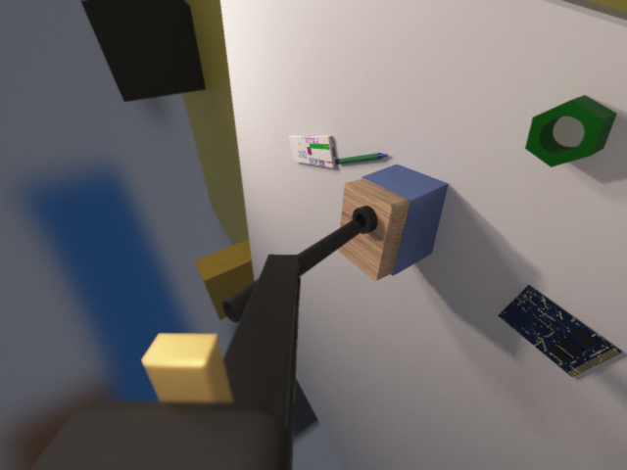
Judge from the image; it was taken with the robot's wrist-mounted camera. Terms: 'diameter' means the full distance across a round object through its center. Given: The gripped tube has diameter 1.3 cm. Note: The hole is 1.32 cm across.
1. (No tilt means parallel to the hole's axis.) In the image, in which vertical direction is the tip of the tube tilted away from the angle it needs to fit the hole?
Up

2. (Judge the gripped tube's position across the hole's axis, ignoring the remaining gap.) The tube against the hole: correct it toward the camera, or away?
away

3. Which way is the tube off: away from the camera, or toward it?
toward

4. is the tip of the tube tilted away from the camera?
yes

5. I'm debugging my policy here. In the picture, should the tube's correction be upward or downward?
Upward
